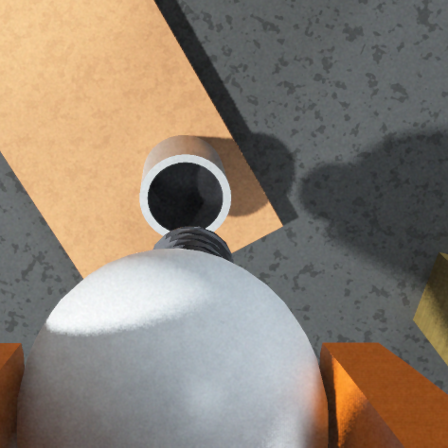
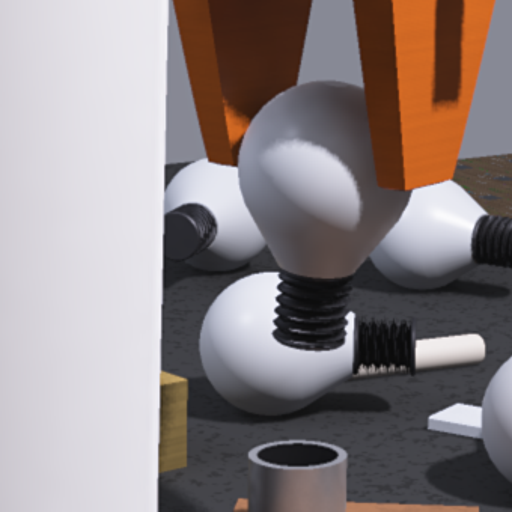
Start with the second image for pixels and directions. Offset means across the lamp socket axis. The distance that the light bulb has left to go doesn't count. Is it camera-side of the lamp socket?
No.
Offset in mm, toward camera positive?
-4.0 mm
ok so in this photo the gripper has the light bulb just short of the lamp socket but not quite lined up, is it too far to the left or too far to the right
too far to the right
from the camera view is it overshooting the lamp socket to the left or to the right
to the right
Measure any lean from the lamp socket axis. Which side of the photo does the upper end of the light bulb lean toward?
The right.
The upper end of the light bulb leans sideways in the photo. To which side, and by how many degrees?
Right, 5°
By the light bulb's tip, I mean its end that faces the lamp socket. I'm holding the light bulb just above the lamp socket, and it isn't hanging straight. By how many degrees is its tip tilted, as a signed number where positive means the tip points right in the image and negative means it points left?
-5°
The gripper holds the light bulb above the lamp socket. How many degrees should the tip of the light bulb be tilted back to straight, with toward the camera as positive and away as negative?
+4°
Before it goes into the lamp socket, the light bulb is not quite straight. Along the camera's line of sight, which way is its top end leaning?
Toward the camera
